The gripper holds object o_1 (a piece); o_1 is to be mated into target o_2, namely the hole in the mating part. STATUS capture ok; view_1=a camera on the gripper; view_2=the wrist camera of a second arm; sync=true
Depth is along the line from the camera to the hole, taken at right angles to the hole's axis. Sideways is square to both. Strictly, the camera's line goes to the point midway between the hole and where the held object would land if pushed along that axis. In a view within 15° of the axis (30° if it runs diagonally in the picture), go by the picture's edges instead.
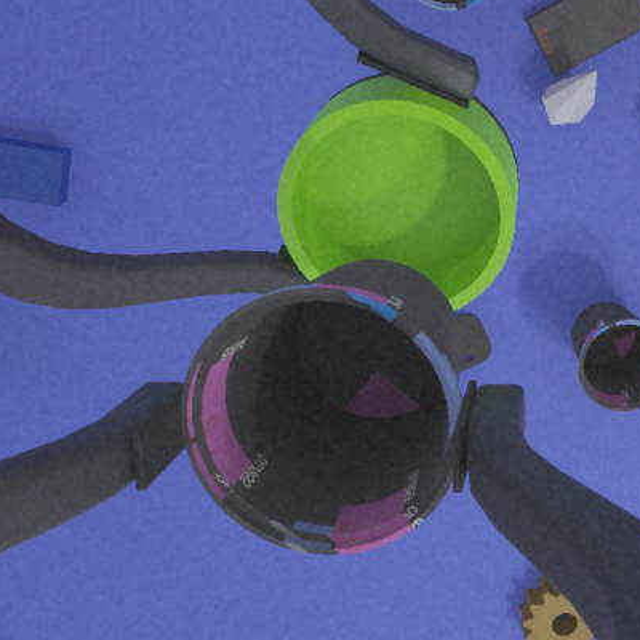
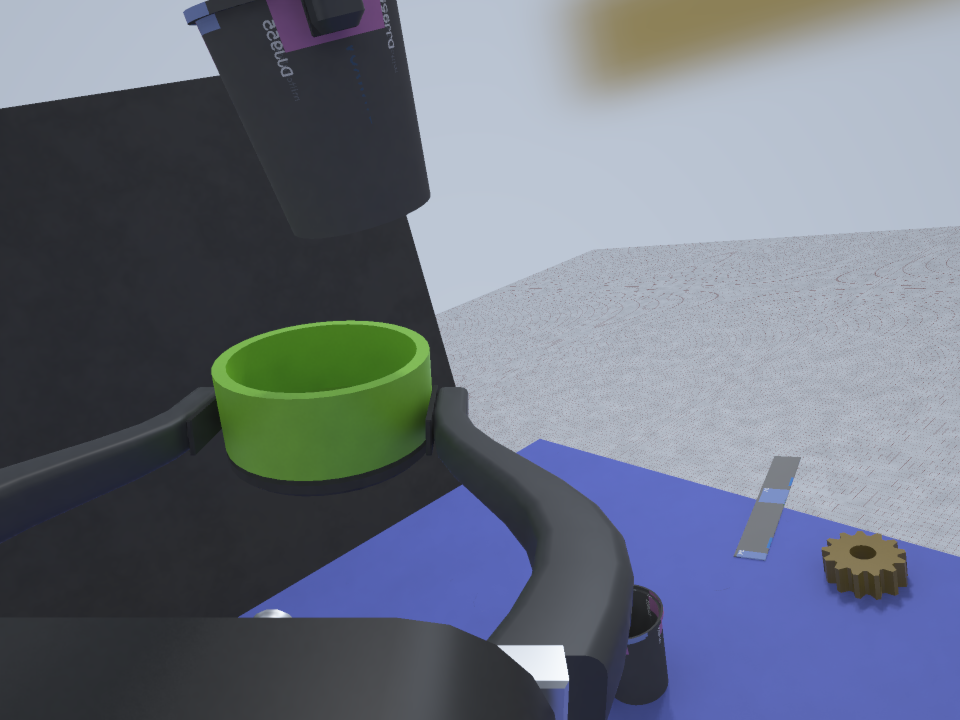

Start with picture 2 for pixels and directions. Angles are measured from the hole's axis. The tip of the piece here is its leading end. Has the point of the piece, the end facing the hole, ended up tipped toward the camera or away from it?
Away from it
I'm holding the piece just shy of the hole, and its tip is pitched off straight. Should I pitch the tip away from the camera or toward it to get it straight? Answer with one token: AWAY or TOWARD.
TOWARD
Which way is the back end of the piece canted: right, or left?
It's canted left.
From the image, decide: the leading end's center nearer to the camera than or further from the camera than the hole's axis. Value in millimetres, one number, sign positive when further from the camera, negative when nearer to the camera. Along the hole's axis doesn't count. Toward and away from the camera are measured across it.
2.9
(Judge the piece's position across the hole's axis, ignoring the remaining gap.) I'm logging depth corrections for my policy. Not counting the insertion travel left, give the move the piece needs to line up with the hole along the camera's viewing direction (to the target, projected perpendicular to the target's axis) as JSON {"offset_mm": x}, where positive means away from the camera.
{"offset_mm": -2.9}
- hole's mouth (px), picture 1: [396, 216]
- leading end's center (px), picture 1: [377, 341]
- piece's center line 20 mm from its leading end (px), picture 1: [356, 373]
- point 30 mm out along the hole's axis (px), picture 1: [374, 276]
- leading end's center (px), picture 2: [362, 212]
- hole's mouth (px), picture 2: [323, 354]
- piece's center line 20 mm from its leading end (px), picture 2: [334, 122]
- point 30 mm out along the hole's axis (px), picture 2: [308, 227]
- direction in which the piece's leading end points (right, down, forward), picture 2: [0.22, 0.86, 0.46]
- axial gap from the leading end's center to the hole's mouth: 32.2 mm
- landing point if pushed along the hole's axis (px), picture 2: [374, 345]
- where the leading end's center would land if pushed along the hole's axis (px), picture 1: [400, 270]
